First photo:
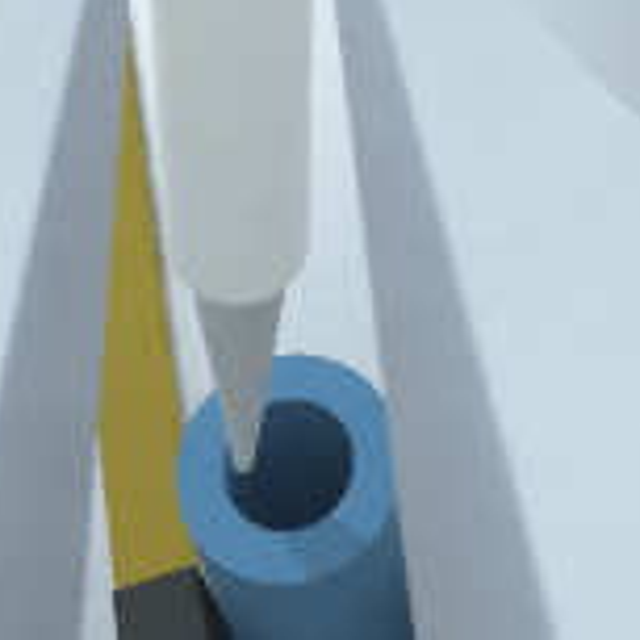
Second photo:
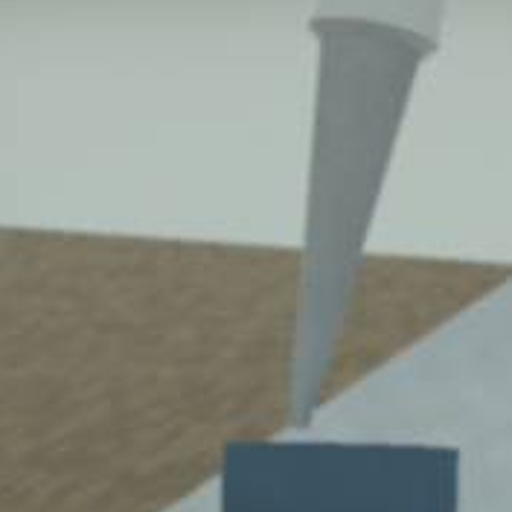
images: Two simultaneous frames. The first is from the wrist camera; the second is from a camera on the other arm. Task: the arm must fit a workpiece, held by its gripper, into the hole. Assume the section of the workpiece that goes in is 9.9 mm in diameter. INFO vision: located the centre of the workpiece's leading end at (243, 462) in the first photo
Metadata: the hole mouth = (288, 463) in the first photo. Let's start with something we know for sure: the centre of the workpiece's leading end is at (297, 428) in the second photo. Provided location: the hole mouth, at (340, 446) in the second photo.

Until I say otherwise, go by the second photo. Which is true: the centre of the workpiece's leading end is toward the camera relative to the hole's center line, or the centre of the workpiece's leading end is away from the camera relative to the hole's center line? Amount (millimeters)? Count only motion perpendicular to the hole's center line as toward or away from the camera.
Away, 0.6 mm
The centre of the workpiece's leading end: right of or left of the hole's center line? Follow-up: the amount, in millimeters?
Left, 4.2 mm
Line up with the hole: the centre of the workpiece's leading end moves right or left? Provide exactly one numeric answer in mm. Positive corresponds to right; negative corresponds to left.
4.2
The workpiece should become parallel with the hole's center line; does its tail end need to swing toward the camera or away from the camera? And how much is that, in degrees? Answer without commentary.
Away, 1.3 degrees
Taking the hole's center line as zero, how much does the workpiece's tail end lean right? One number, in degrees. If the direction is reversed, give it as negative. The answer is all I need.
9.5
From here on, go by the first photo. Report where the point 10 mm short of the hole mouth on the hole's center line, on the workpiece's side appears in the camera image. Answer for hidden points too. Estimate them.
(271, 412)
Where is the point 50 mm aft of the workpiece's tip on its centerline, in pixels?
(235, 154)
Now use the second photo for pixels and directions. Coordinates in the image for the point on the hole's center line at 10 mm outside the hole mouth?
(343, 343)
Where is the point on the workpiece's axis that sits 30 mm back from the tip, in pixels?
(357, 120)
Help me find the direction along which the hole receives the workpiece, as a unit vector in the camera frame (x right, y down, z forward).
[-0.02, 1.00, 0.08]
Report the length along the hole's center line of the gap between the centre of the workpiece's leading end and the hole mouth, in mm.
1.7 mm
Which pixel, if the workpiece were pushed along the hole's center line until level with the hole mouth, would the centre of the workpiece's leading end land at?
(297, 445)
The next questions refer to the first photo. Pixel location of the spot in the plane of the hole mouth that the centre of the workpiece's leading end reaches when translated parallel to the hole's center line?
(246, 471)
